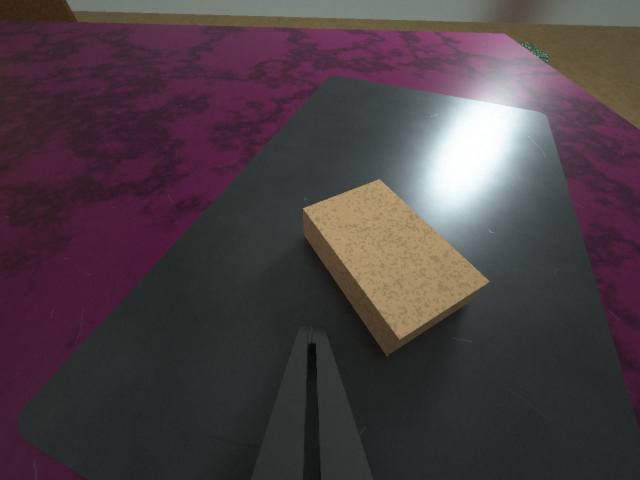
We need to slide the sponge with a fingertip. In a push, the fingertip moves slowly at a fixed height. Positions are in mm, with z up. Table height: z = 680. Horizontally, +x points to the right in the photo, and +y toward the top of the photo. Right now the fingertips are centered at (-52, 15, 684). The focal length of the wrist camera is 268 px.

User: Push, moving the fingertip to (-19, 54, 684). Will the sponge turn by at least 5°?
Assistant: No

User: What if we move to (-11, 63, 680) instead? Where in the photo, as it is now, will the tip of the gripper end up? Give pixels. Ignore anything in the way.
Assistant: (371, 267)

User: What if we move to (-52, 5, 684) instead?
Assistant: (311, 350)

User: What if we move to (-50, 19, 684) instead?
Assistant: (316, 327)
